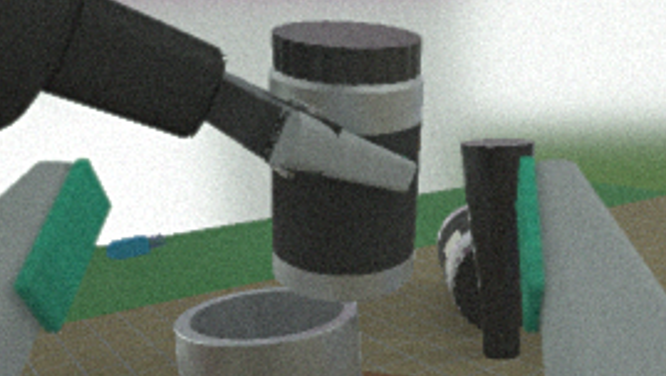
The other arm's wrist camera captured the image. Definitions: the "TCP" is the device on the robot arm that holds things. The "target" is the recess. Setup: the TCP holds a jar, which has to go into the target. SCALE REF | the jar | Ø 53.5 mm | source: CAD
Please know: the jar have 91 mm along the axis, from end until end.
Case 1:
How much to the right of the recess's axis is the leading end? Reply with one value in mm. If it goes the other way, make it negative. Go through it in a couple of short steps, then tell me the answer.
Leading end at (344, 270), recess at (268, 312)
Gap along the axis ≈ 11.2 mm
Pushed straight in, it lands at (345, 298)
Its miss has a component of 78.4 px right
Scale that way ≈ 2.68 px/mm
Offset = 78.4 / 2.68 = 29.3 mm
Final answer: +29.3
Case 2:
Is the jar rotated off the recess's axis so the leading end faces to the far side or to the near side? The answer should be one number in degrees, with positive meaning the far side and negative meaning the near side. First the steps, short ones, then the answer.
If it were straight, the jar would be seen about 75° from end-on
It's seen about 62° from end-on
Its rear end leans 75 - 62 = 13° to the near side, so its leading end points to the far side
Final answer: +13
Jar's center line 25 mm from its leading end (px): (345, 211)
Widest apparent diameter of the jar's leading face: 129 px
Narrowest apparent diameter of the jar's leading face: 59 px
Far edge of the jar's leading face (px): (340, 243)
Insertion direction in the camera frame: [0.03, 0.98, 0.20]
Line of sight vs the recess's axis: 72°
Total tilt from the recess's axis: 13°
